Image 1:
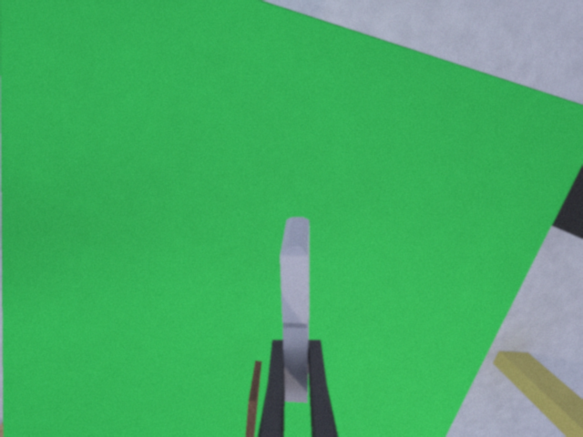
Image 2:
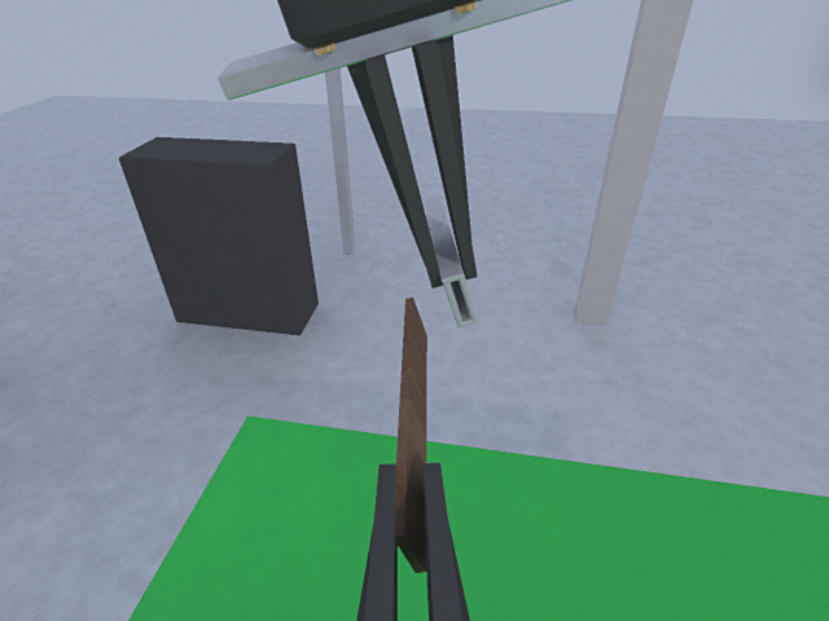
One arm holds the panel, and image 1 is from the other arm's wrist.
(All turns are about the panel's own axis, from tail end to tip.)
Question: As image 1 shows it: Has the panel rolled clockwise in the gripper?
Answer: yes
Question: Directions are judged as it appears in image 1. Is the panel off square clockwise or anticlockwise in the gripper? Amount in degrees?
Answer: clockwise, 15.4°
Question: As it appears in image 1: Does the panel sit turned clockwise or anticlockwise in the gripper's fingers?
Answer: clockwise
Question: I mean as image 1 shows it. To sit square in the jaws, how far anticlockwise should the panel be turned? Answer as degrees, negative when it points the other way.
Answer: 15.4
